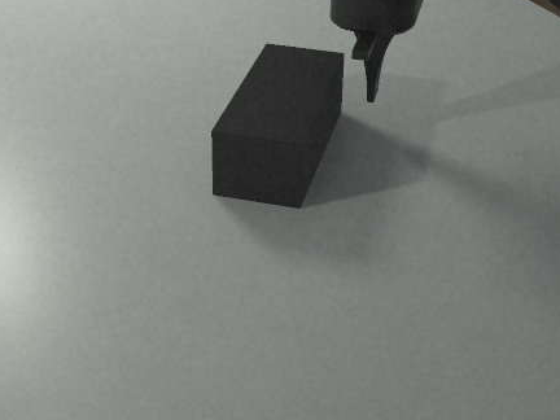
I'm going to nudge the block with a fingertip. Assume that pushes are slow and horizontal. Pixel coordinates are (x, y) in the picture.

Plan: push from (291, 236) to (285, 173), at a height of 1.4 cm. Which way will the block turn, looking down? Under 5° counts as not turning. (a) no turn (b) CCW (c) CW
a
